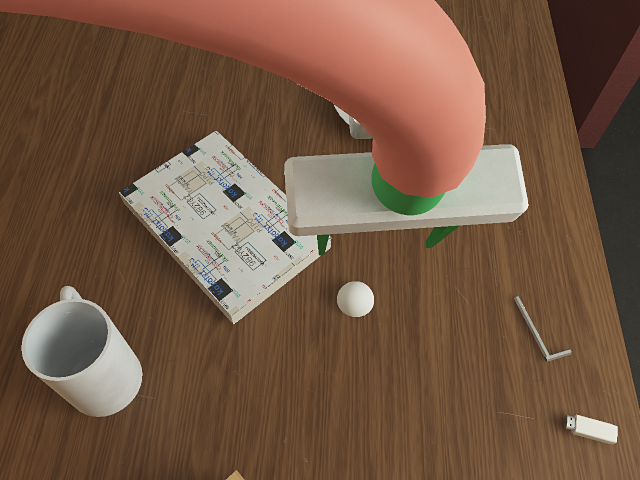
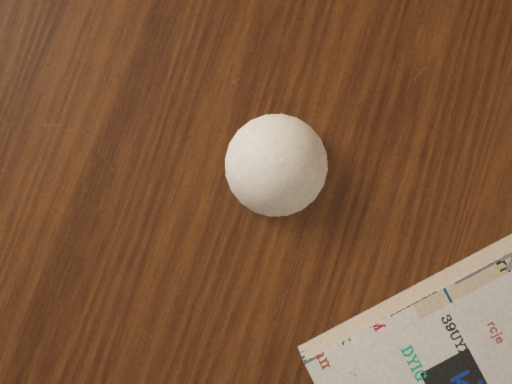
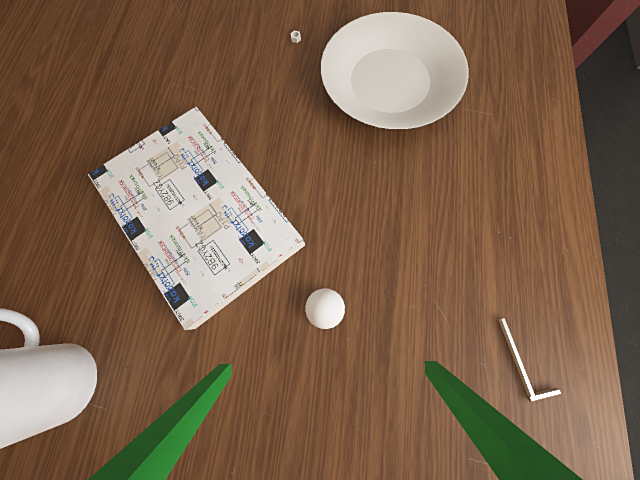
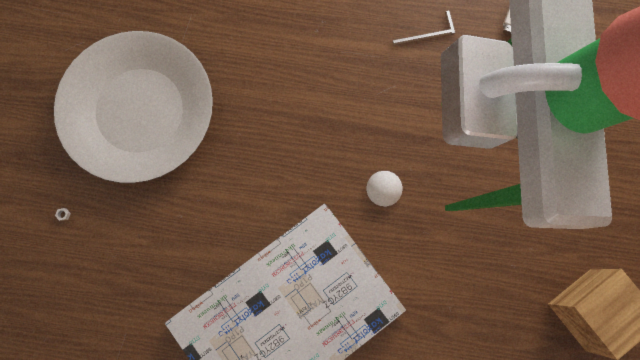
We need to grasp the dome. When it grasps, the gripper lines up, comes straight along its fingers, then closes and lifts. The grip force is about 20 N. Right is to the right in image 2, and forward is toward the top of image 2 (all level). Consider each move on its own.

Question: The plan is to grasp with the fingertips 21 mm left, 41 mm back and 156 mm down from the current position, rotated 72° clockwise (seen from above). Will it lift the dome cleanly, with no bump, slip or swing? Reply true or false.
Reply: false

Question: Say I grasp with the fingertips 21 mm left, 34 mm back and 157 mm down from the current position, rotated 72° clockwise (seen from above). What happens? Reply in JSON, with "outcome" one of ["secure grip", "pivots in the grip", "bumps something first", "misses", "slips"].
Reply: {"outcome": "slips"}

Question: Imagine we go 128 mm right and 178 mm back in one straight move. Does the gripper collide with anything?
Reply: No.

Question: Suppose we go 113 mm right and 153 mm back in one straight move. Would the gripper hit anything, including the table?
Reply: No
